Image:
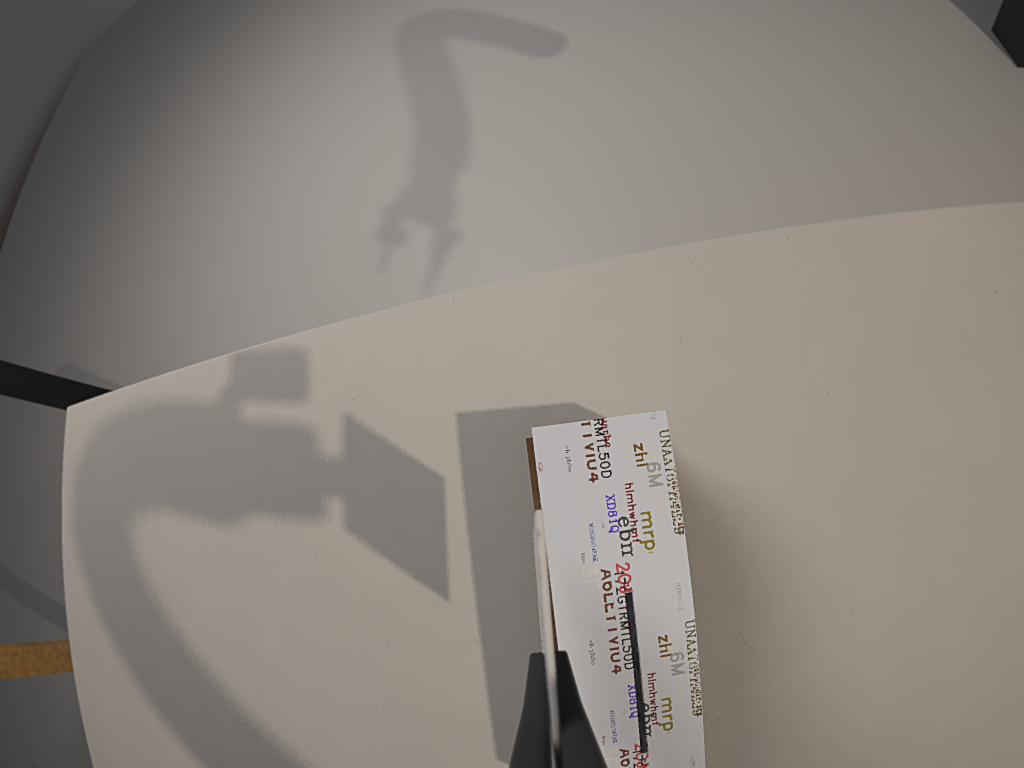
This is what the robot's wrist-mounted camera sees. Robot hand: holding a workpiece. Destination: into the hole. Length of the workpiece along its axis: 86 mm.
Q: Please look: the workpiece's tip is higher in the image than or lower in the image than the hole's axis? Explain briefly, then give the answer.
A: Tip at [541, 621], hole at [637, 677]
Gap along the axis ≈ 9.4 mm
Pushed straight in, it lands at [541, 615]
Its miss has a component of 65.5 px up in the image
Scale that way ≈ 3.09 px/mm
Offset = 65.5 / 3.09 = 21.2 mm
=> Higher
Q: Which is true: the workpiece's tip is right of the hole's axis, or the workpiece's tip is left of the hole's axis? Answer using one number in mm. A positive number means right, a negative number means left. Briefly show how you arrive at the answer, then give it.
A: Tip at [541, 621], hole at [637, 677]
Gap along the axis ≈ 9.4 mm
Pushed straight in, it lands at [541, 615]
Its miss has a component of 97.7 px left
Scale that way ≈ 3.3 px/mm
Offset = 97.7 / 3.3 = 29.6 mm
=> -29.6
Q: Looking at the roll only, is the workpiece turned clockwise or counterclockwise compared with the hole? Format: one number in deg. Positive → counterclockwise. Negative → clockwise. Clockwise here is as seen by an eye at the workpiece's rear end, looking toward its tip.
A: -2
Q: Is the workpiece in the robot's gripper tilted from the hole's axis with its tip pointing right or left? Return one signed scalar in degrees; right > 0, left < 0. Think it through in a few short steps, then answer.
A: Tip at [541, 621]
50 mm back along its center line: [546, 658]
If it were straight, that would be at [540, 669]
The difference has a component of 5.9 px right
At about 5.28 px/mm, that's 5.9 / 5.28 = 1.1 mm
Its rear end leans asin(1.1 / 50) = 1° that way, so its tip points left
=> -1
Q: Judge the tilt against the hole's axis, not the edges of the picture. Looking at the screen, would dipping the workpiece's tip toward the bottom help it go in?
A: No
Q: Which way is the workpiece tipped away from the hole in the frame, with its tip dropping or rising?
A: dropping
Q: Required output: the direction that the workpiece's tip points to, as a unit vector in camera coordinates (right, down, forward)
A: [0.03, 0.30, 0.95]
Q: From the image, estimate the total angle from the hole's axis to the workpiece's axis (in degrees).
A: 3°
